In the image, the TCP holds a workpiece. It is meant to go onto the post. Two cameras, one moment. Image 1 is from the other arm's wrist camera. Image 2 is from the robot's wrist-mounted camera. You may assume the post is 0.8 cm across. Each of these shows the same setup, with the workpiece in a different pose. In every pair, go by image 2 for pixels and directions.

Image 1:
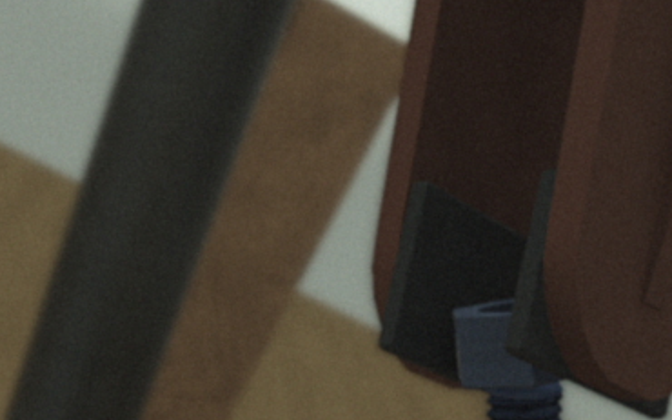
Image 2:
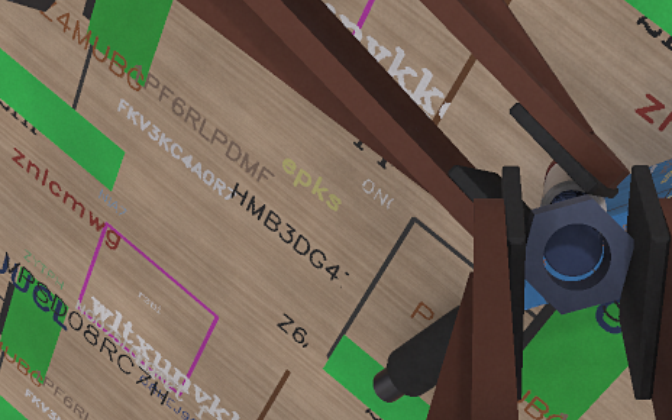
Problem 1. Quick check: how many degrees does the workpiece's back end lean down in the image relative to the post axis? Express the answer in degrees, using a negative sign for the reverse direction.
-3

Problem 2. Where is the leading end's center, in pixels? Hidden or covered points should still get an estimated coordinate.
(571, 249)

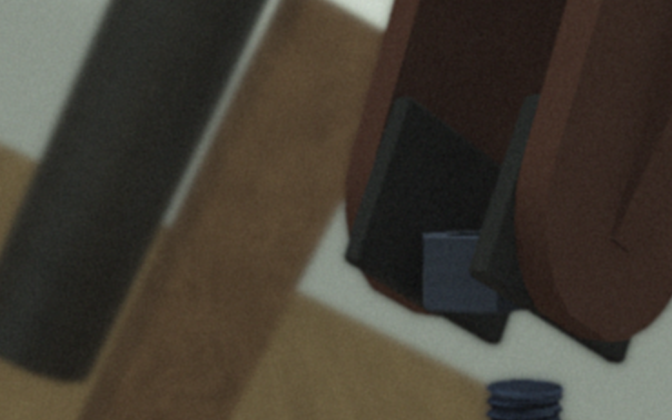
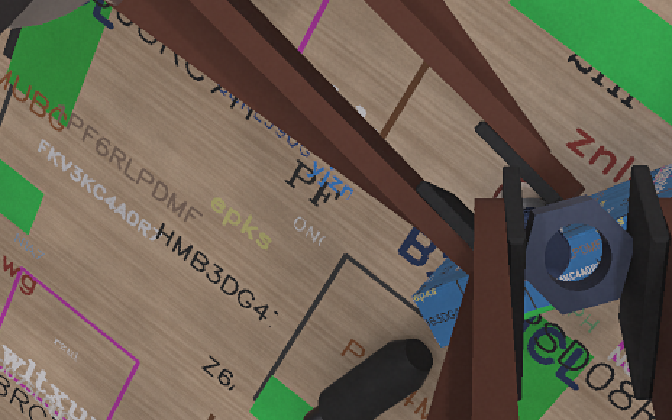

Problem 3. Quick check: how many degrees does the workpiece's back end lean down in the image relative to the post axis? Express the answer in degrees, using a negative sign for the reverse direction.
0

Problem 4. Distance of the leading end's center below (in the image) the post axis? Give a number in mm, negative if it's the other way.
-1.8

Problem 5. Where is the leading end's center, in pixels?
(570, 249)

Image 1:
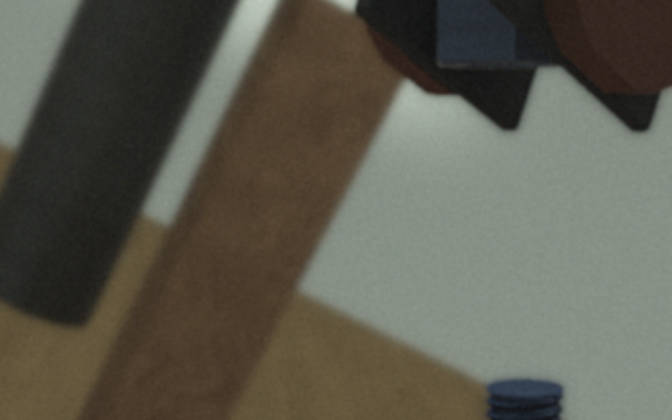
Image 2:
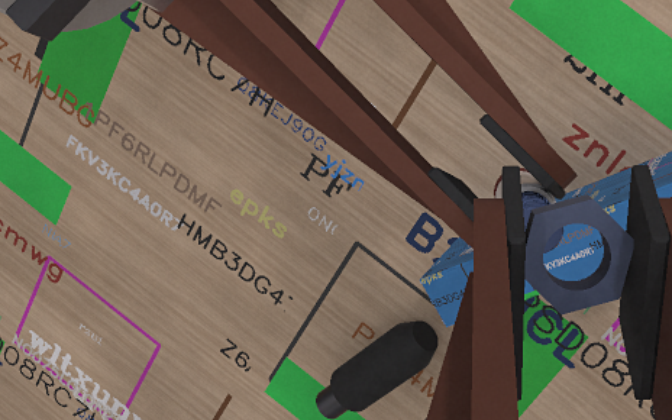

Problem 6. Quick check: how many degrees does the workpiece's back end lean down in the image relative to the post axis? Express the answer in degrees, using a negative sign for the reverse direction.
0

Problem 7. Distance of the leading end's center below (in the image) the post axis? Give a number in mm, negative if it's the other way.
-1.1

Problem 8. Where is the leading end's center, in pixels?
(571, 249)
